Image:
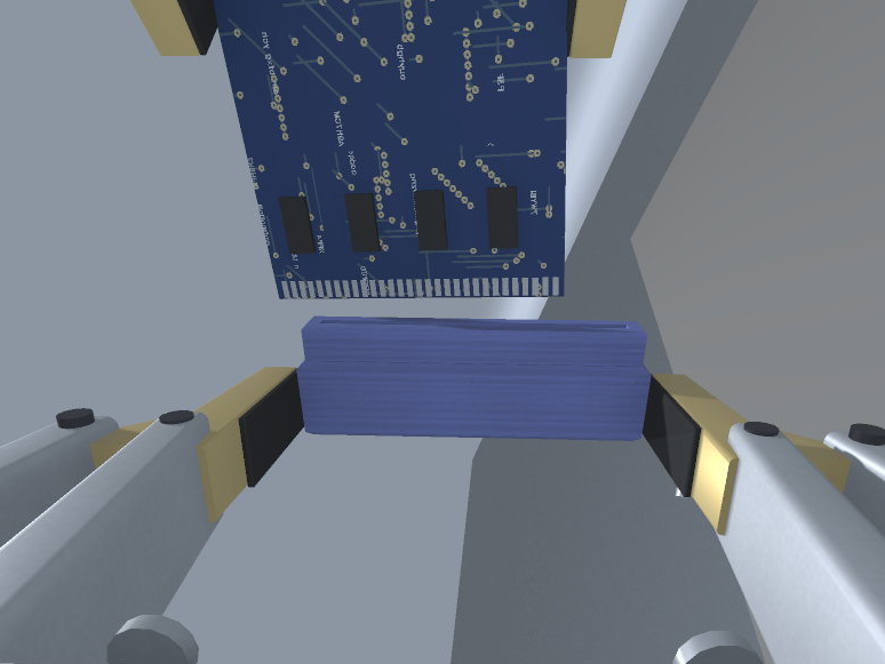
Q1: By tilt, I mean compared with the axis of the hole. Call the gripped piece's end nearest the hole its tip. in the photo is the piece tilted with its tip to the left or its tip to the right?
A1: right
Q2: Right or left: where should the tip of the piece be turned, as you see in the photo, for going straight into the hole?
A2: left
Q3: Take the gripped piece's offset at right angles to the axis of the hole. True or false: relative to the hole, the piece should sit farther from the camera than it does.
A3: False
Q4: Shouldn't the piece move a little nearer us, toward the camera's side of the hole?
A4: Yes
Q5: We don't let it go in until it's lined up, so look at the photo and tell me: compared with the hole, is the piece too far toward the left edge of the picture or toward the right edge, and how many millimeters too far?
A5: Toward the left edge, 12 mm
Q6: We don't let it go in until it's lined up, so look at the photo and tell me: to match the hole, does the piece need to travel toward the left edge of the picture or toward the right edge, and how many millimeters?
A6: Toward the right edge, 12 mm
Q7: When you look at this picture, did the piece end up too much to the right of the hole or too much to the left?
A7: left
